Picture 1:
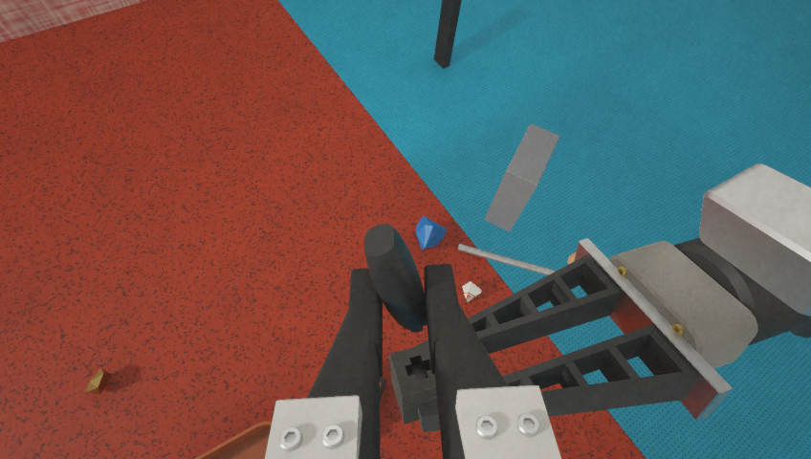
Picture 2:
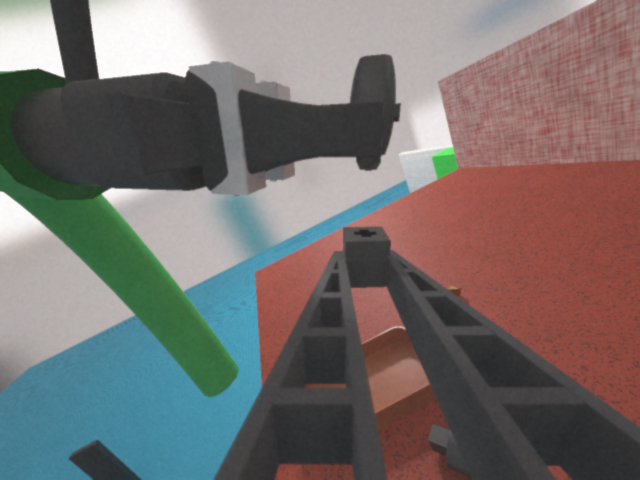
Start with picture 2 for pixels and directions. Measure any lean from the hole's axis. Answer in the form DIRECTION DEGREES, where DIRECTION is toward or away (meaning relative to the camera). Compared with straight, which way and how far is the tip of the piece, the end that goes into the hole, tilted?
toward 15

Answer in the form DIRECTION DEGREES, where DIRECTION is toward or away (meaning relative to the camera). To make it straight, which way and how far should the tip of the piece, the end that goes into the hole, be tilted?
away 15

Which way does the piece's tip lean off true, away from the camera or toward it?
Toward
